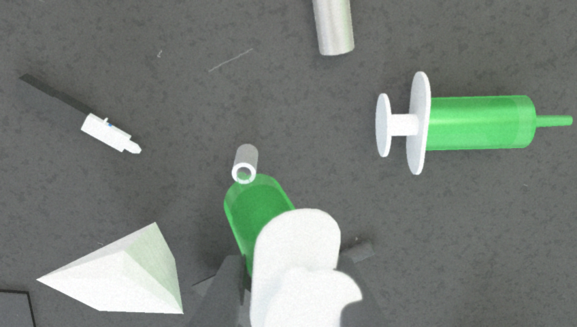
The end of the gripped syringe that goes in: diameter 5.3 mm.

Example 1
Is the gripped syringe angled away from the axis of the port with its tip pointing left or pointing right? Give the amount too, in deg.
18.1 degrees left

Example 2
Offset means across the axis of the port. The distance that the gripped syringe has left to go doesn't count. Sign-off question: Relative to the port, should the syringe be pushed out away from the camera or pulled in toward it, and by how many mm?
Out away from the camera, 6 mm

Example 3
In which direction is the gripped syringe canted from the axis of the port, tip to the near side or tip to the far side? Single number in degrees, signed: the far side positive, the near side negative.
5.0

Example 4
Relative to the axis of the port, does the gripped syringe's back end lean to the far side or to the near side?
Near side
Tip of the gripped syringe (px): [241, 176]
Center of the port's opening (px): [243, 173]
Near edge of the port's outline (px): [245, 166]
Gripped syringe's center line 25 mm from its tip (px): [257, 207]
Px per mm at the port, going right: 2.2
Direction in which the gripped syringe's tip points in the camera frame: [-0.32, -0.42, 0.85]
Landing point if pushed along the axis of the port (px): [244, 160]
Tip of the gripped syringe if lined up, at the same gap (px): [240, 189]
